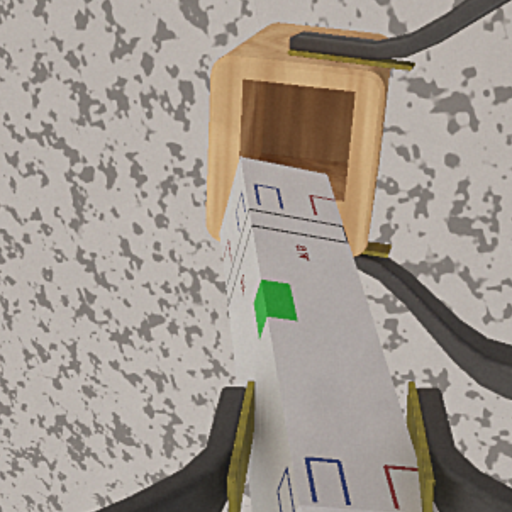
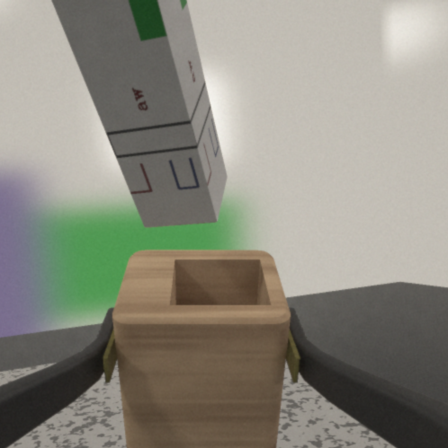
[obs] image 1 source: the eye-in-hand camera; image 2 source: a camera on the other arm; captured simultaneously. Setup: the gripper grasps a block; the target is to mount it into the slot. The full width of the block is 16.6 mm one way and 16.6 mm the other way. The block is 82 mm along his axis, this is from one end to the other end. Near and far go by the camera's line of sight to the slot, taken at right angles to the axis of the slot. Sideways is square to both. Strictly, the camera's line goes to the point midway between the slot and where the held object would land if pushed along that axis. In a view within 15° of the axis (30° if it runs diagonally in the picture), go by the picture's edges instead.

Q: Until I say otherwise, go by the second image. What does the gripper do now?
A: Swing the block's rear end 13° right and 16° to the far side, pivoting on its tip. Roll it 12° counterclockwise, as seen from its rear end. Move the block 7.4 mm right. Then slide it straight in.
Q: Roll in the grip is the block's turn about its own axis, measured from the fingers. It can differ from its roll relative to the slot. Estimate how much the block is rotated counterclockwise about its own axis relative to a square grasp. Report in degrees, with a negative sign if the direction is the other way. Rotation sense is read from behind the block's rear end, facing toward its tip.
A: -17
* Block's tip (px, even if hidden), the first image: (272, 202)
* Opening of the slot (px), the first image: (294, 141)
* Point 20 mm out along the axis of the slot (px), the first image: (281, 165)
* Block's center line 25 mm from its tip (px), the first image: (288, 279)
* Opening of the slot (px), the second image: (218, 280)
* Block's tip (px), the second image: (188, 203)
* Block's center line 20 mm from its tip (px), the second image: (163, 124)
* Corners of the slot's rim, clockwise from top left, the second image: (174, 259), (259, 259), (271, 305), (169, 305)
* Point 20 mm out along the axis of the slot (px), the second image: (220, 203)
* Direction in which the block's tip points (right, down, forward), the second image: [0.23, 0.70, 0.67]
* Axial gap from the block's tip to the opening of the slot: 19.4 mm
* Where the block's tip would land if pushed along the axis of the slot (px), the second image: (189, 277)
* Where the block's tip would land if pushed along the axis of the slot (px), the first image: (285, 175)
